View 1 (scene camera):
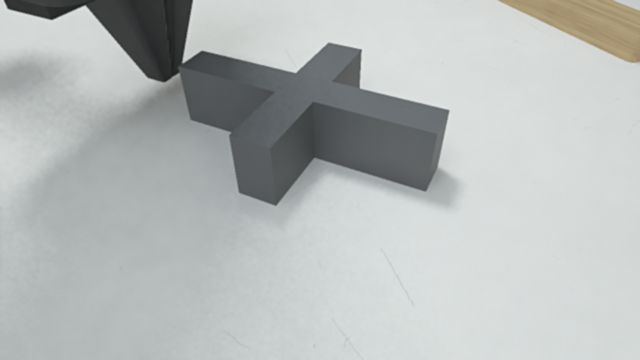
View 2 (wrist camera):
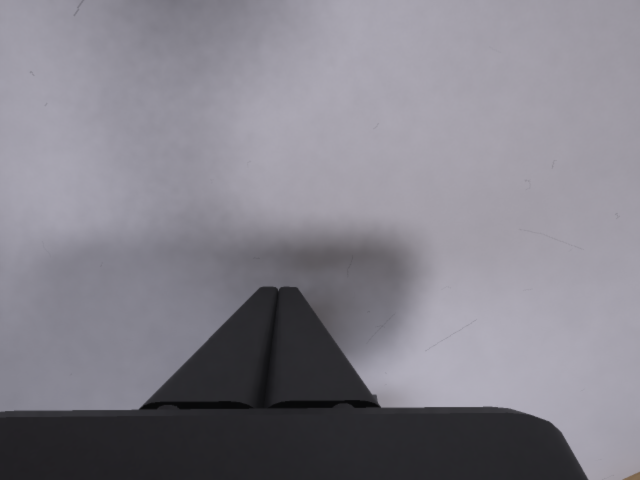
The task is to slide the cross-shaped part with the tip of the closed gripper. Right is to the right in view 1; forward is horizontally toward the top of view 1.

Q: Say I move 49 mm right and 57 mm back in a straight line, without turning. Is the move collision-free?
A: No
